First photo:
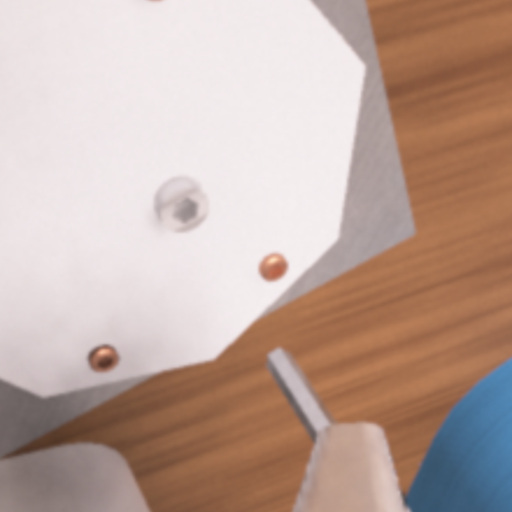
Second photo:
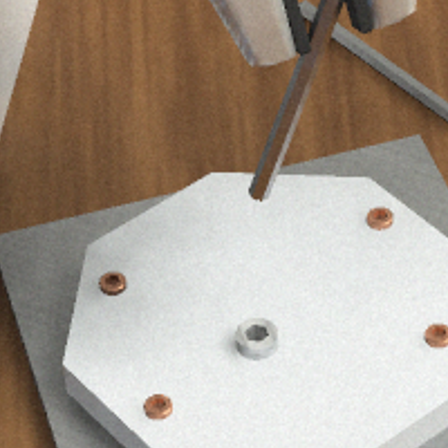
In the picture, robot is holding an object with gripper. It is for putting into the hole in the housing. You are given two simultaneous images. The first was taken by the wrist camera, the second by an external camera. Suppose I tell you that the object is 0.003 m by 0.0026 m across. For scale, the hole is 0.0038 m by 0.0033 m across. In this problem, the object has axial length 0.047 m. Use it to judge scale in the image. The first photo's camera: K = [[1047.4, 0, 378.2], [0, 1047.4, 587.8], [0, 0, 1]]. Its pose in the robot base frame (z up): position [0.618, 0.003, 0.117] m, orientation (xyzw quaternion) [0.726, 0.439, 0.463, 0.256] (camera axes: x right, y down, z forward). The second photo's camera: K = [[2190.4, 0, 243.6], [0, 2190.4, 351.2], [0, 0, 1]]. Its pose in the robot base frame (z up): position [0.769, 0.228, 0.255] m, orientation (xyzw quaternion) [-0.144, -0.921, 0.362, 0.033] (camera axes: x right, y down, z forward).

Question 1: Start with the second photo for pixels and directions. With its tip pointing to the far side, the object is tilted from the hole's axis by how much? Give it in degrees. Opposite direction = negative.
-6

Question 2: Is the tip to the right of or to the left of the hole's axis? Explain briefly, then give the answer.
Tip at (257, 195), hole at (256, 333)
Gap along the axis ≈ 28.5 mm
Pushed straight in, it lands at (265, 332)
Its miss has a component of 8.6 px right
Scale that way ≈ 6.62 px/mm
Offset = 8.6 / 6.62 = 1.3 mm
Answer: Right
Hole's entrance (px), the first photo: (185, 210)
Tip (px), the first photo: (278, 359)
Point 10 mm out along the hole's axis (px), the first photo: (216, 262)
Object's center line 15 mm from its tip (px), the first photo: (319, 424)
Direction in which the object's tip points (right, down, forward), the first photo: [-0.35, -0.59, 0.72]
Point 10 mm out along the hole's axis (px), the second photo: (253, 287)
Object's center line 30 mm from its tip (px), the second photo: (323, 22)
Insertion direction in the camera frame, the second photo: [0.04, 0.68, 0.74]
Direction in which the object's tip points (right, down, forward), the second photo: [-0.29, 0.72, 0.63]
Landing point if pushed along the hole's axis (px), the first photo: (184, 202)
